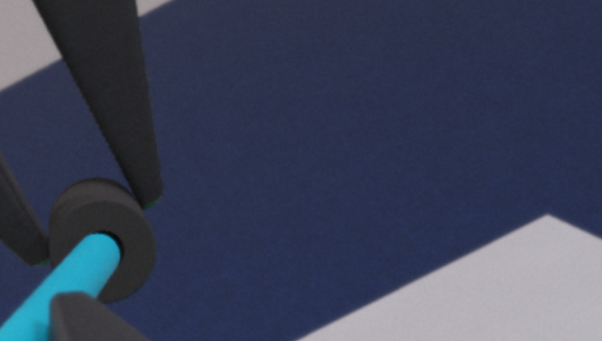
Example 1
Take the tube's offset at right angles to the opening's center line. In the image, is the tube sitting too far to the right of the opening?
No
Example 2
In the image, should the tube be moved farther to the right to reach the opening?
Yes
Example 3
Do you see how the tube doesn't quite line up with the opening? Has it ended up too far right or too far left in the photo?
It's ended up too far left.
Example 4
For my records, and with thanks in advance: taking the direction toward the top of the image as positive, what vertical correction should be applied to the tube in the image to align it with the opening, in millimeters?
-1.4 mm
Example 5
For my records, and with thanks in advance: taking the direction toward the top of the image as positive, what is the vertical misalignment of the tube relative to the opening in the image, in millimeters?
+1.4 mm
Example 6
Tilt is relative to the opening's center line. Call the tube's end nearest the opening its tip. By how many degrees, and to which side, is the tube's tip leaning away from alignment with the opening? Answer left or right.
11 degrees, right
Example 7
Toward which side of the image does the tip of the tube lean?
Right
